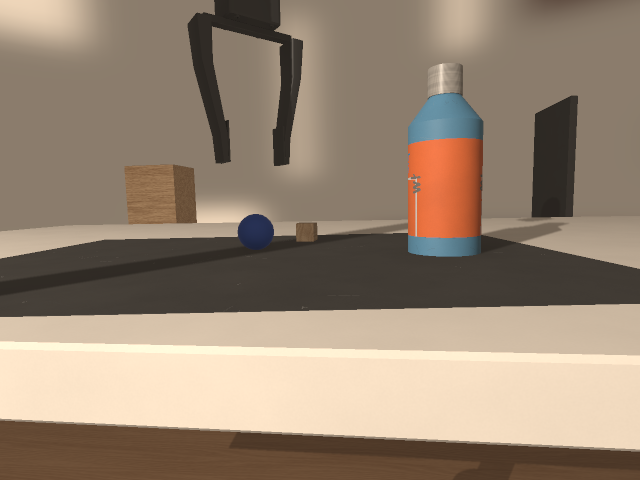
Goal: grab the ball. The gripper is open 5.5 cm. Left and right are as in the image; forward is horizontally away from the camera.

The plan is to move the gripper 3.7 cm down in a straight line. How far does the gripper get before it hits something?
All the way
